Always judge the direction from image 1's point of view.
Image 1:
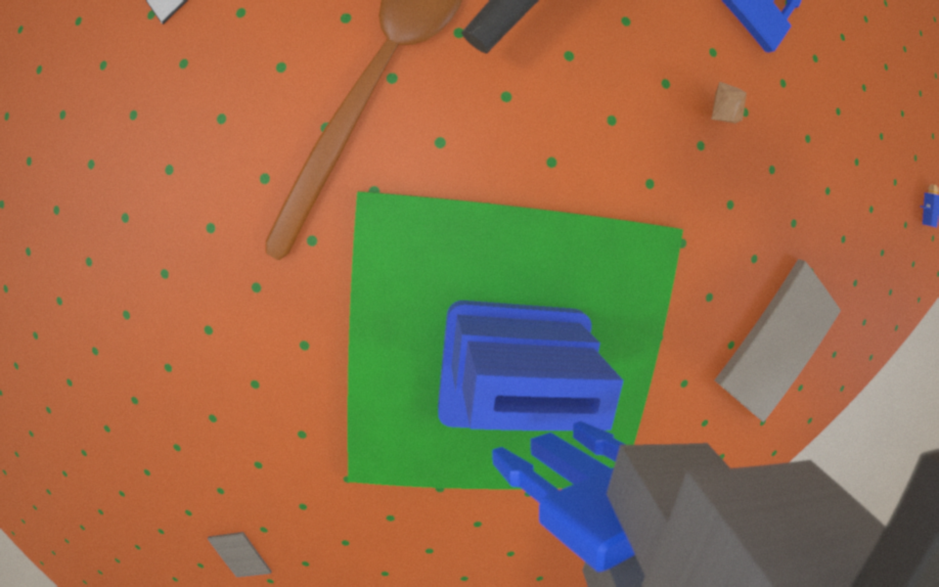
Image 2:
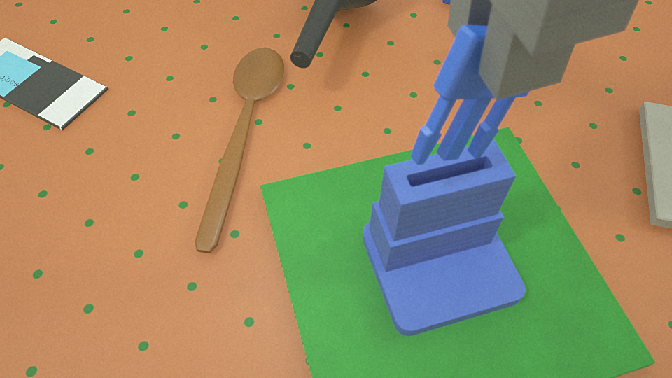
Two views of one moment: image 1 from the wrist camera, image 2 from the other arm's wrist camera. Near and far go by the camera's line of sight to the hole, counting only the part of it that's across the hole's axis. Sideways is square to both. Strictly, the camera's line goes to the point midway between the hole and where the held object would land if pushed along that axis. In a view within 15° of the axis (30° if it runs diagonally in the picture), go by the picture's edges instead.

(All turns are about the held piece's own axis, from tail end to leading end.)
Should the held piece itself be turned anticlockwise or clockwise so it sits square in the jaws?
Clockwise
